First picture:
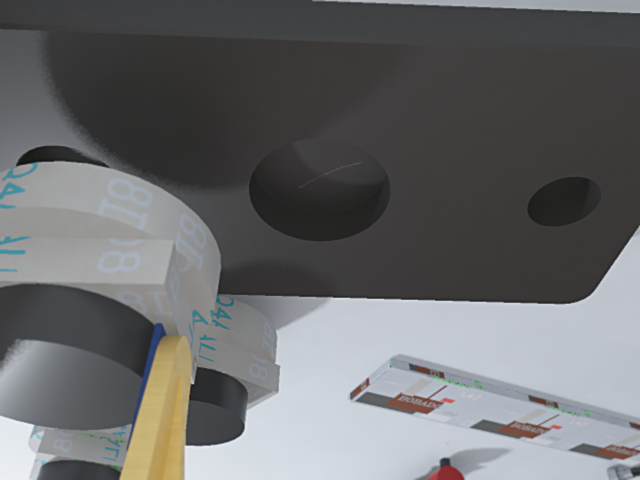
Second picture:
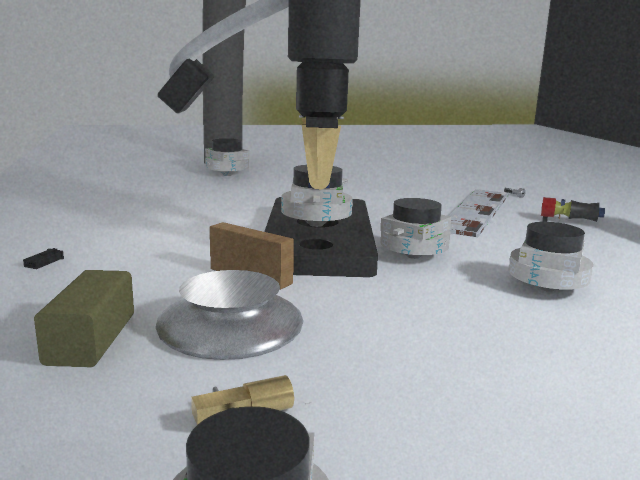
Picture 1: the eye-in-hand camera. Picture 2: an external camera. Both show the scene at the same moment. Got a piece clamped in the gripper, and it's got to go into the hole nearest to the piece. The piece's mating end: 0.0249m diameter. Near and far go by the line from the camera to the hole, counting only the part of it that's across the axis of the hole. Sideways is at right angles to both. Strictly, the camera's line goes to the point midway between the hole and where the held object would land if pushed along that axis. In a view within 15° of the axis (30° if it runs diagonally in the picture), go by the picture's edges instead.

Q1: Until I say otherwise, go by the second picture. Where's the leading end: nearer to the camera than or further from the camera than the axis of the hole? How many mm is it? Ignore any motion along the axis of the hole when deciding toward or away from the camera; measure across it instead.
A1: further, 14.0 mm
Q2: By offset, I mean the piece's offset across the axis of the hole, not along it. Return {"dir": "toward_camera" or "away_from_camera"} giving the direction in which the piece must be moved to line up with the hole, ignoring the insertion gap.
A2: {"dir": "toward_camera"}
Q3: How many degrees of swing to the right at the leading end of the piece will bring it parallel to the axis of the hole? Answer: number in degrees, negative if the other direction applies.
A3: 0
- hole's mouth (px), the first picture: (71, 186)
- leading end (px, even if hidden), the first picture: (111, 218)
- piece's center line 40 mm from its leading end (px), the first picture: (63, 359)
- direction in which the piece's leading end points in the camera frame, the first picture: [0.00, -0.76, 0.66]
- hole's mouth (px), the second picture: (316, 243)
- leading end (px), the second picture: (316, 225)
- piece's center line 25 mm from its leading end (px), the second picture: (317, 195)
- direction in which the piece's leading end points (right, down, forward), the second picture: [-0.03, 0.96, 0.29]
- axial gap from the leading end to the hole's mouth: 12.0 mm
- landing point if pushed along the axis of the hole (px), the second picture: (315, 238)
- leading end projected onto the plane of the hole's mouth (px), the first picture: (123, 186)
